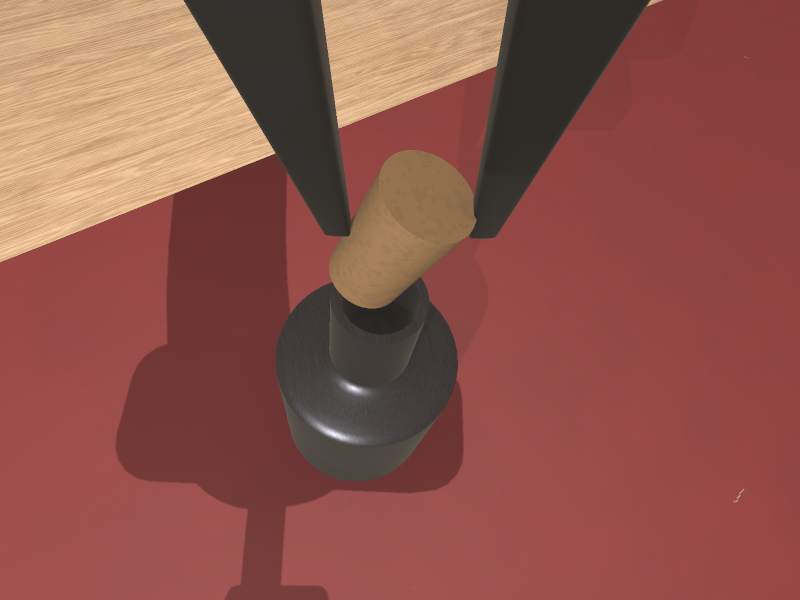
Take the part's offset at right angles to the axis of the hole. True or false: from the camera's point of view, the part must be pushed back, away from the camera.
False
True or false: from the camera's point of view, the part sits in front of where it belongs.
False
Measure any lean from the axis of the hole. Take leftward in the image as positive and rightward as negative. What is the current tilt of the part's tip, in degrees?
17°
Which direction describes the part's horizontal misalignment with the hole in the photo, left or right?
Left
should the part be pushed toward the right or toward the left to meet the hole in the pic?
toward the right
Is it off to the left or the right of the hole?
left
